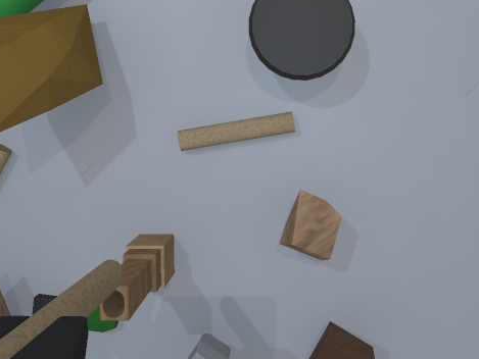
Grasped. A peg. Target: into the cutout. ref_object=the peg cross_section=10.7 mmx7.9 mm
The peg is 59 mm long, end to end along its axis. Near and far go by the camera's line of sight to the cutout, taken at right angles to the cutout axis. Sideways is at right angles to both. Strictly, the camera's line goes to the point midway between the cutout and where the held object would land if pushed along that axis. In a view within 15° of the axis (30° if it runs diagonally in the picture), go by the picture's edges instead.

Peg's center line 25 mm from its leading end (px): (74, 306)
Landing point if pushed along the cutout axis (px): (129, 257)
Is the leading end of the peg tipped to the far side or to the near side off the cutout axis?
Far side
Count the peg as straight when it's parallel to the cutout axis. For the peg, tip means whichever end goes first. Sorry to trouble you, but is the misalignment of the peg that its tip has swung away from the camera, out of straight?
Yes
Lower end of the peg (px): (110, 274)
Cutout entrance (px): (113, 303)
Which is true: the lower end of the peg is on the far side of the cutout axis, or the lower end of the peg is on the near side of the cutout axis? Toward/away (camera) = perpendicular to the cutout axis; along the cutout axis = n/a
Near side
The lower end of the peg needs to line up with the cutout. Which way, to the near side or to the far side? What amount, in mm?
Far side, 18.3 mm
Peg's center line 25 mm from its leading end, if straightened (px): (74, 310)
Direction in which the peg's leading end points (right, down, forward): [0.00, -0.02, 1.00]
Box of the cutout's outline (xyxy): [102, 290, 124, 317]
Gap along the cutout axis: 17.0 mm
